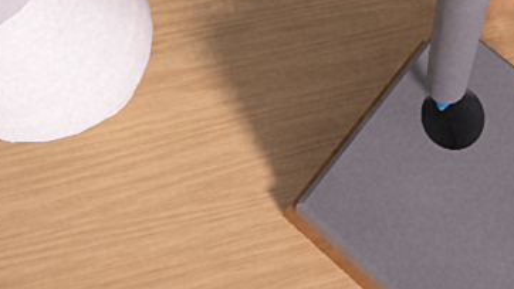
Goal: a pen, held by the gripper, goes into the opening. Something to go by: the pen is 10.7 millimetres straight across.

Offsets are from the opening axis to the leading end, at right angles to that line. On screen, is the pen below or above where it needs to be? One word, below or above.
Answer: above

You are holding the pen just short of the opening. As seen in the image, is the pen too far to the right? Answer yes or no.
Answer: No

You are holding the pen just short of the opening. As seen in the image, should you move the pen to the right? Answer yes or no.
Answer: Yes

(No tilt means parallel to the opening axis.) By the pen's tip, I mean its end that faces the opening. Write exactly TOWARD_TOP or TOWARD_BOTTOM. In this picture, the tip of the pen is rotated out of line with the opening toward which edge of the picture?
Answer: TOWARD_BOTTOM

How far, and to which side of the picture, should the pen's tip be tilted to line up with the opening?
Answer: 7° to the left

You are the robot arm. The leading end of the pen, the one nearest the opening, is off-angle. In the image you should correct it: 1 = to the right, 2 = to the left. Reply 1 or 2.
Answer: 2
